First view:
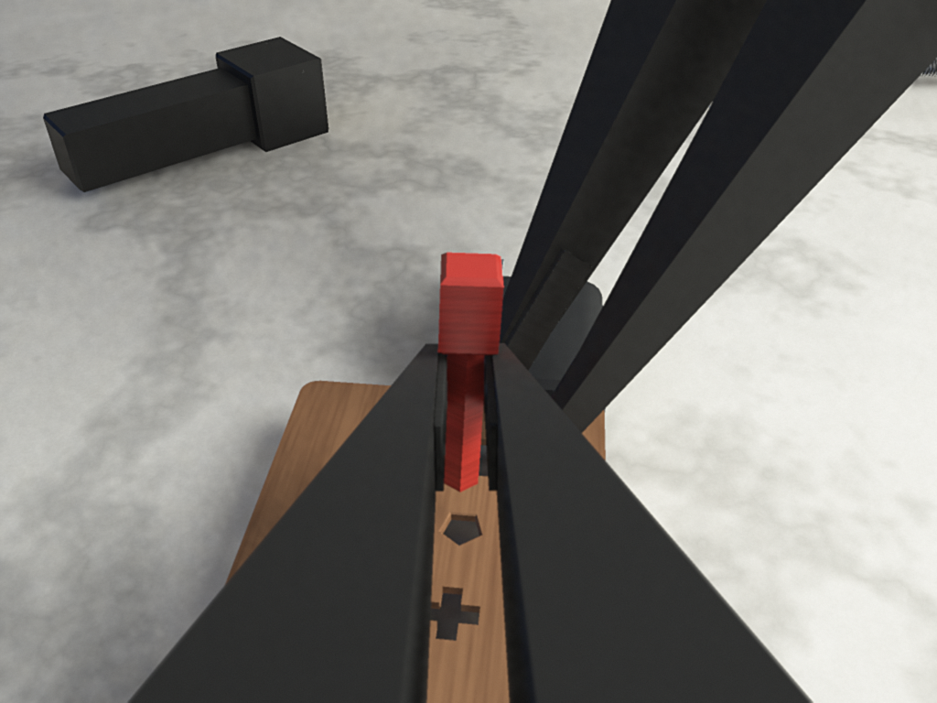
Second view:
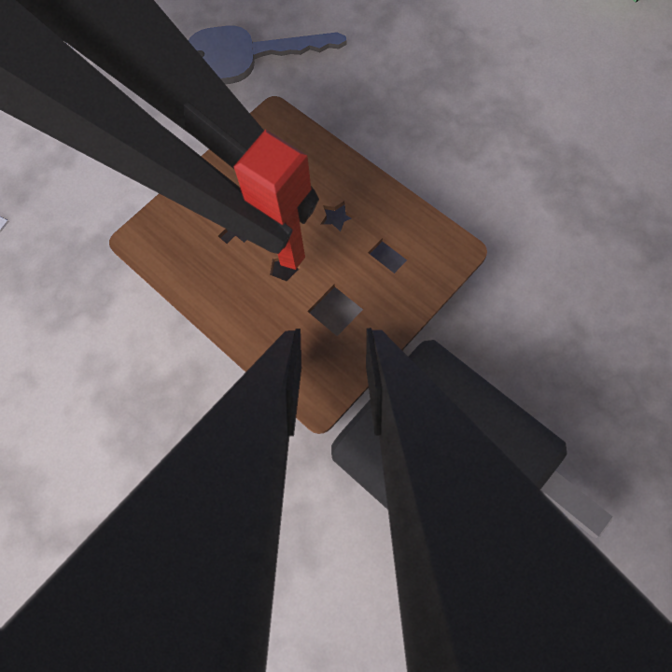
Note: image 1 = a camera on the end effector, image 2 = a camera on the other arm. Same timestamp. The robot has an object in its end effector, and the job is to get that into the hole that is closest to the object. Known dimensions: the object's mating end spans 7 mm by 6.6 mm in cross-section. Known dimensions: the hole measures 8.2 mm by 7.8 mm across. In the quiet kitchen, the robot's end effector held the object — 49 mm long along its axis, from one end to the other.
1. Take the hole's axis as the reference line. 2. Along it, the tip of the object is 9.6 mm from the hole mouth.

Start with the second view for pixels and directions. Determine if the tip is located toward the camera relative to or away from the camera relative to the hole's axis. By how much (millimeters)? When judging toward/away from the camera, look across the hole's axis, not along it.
Toward, 3.0 mm
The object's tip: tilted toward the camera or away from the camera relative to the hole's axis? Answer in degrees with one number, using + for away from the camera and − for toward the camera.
5
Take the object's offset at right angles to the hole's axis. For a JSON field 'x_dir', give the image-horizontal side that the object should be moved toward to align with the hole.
left
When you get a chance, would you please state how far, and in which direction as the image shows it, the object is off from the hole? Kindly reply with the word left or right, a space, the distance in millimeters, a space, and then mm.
right 2.7 mm
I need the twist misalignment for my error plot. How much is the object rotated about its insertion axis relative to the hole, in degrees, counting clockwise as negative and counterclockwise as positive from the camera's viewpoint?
7°
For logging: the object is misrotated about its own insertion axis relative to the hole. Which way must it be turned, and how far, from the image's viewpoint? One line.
clockwise 7 degrees
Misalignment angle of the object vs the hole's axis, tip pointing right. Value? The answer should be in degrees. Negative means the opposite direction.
-1
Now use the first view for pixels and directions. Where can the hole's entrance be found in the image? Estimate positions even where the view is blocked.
(461, 527)
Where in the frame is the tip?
(460, 480)
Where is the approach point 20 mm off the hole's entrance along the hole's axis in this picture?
(460, 458)
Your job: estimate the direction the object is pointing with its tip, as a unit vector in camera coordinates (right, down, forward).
[-0.05, 0.82, 0.57]
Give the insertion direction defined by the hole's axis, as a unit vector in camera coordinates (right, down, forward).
[0.00, 0.78, 0.63]
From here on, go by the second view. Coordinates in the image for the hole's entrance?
(284, 267)
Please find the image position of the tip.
(291, 257)
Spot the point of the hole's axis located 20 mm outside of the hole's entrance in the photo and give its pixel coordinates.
(274, 231)
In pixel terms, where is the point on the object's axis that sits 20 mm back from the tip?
(284, 224)
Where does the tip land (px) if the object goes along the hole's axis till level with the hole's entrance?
(295, 273)
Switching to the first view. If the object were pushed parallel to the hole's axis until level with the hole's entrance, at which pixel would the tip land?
(460, 512)
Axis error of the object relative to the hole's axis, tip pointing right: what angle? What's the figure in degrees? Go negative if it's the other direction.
-3
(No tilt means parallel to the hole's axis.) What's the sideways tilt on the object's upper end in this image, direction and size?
Right, 3°
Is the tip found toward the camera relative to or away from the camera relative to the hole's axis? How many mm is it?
Away, 4.0 mm
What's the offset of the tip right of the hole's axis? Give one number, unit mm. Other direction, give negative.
-0.2
